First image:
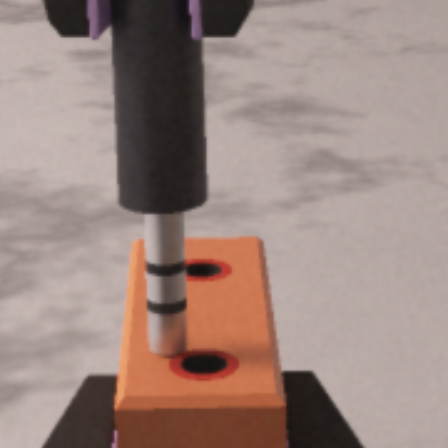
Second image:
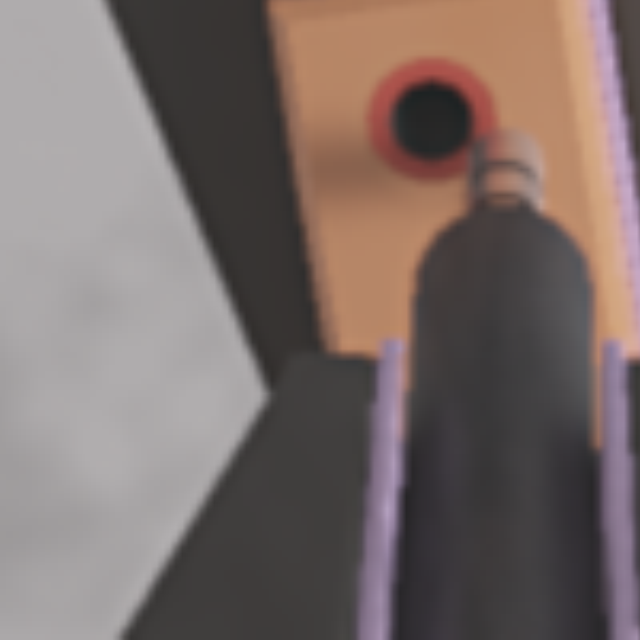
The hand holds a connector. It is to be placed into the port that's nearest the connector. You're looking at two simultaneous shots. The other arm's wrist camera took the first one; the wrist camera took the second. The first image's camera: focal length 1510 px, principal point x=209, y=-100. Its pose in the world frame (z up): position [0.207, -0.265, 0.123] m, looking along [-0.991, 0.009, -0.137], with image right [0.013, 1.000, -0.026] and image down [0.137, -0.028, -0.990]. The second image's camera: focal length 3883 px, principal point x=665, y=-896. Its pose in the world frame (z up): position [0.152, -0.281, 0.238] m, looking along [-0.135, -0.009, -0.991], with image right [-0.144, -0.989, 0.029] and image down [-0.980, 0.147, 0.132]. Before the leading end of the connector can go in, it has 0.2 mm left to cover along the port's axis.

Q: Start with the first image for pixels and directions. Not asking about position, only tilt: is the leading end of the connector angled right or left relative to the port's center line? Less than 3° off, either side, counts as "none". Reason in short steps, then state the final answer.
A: Leading end at x=168, y=352
20 mm back along its center line: x=160, y=132
If it were straight, that would be at x=164, y=132
The difference has a component of 4.1 px left
At about 11.57 px/mm, that's 4.1 / 11.57 = 0.4 mm
Its rear end leans asin(0.4 / 20) = 1° that way, so its leading end points right
So: none

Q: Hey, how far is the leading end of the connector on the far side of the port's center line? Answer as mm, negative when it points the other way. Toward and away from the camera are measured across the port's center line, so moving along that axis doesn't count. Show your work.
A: The first image: leading end at x=168, y=352, port at x=203, y=364
The second image: leading end at x=504, y=158, port at x=432, y=119
Let g be the gap along the axis, d the offset away from the first image's camera, and s the offset to the right in the first image
s ≈ -3.0 mm
In the first image it looks 1.1 mm out along the axis: 0.91 g + 0.42 d + 0.01 s = 1.1
In the second image it looks 1.4 mm out along the axis: 0.38 g + 0.89 d + 0.24 s = 1.4
Solving: g = 0.2 mm, d = 2.3 mm
So: 2.3

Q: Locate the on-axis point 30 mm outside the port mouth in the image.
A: x=198, y=26

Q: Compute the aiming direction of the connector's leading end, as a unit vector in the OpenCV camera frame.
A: [0.03, 0.99, 0.13]

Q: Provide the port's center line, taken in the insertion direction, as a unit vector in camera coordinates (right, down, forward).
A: [0.01, 0.99, 0.13]

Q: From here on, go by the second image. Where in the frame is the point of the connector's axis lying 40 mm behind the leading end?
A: x=498, y=604

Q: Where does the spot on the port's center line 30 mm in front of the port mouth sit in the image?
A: x=399, y=425

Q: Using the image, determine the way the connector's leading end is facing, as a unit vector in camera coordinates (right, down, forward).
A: [-0.04, -0.13, 0.99]

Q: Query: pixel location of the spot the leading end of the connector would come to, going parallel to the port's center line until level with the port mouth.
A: x=504, y=157

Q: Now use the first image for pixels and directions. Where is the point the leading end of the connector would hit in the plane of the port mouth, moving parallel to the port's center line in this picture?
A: x=168, y=353

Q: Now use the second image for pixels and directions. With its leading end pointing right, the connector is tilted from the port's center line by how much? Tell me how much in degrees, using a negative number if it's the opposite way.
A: -1

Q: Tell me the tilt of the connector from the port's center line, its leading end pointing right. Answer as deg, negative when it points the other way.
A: -1

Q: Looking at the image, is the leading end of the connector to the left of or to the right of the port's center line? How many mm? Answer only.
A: Right, 3.5 mm

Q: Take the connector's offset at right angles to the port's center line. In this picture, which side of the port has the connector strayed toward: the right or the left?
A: It has strayed toward the right.
